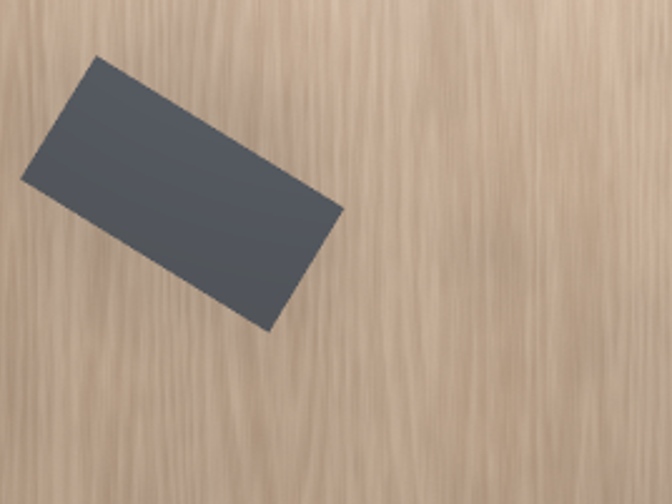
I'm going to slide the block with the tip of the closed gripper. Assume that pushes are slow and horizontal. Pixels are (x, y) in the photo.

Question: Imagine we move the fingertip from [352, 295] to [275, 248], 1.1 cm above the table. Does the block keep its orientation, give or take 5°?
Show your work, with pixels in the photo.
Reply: In the photo, it goes mostly left.
The center of mass is at [177, 189].
The push's line passes through the center of mass.
Pushing left, through the center of mass, slides it with almost no turn.
Answer: Yes.
